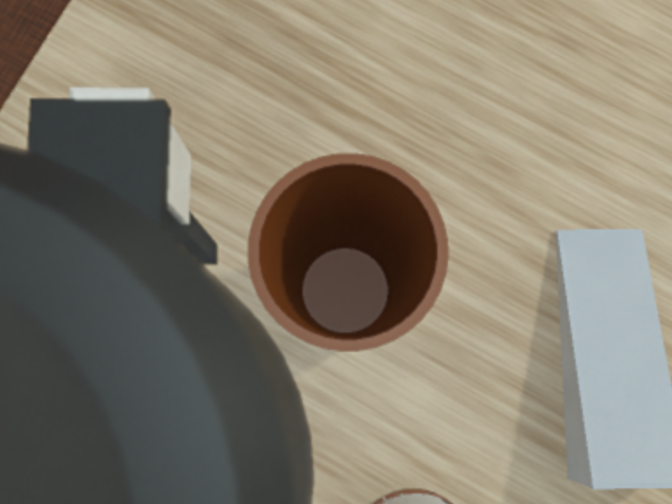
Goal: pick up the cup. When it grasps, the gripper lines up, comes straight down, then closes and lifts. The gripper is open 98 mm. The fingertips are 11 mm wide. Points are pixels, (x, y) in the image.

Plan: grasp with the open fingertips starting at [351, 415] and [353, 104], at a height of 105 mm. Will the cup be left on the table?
No
